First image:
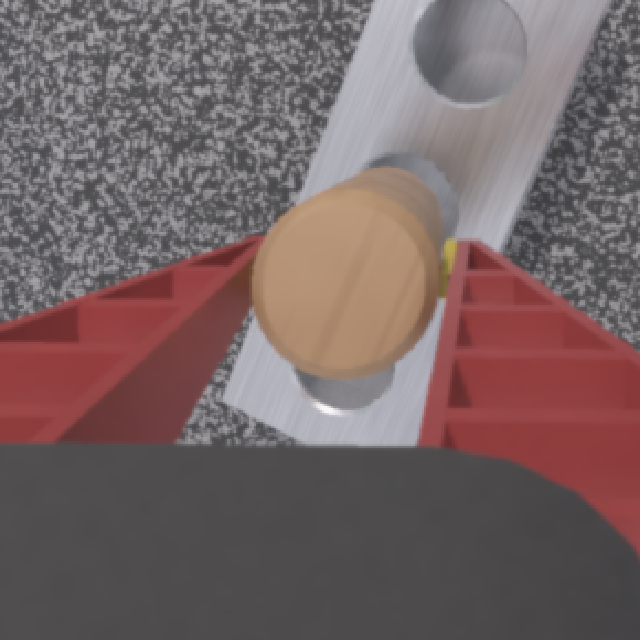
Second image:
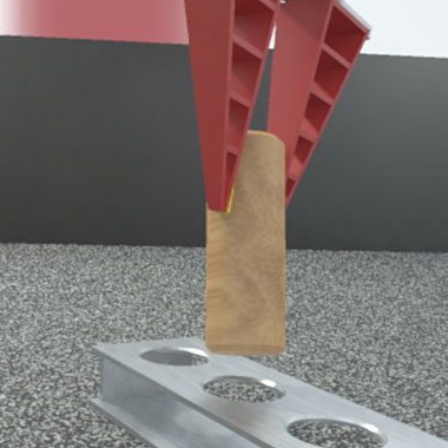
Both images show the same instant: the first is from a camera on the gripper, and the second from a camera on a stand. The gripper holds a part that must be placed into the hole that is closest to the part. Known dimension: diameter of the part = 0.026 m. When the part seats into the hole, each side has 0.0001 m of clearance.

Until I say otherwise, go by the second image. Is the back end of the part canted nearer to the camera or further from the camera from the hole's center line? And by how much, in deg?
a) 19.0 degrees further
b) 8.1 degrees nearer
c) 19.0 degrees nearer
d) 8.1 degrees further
a

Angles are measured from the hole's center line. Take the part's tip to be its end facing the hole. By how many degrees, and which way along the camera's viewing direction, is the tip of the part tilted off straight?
19.0° toward the camera

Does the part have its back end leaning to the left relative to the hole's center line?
yes

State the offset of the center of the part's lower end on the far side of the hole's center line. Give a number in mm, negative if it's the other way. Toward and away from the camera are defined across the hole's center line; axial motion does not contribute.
0.1
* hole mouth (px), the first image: (401,209)
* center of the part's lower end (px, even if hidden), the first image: (384,225)
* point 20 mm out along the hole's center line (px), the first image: (371,238)
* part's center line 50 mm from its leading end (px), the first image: (362,260)
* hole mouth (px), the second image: (242,388)
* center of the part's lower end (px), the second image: (244,353)
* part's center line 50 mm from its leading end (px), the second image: (245,207)
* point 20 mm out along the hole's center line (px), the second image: (246,329)
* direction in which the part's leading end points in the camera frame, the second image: [-0.04, 0.98, -0.18]
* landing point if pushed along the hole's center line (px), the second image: (242,388)
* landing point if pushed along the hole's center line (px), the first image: (401,209)
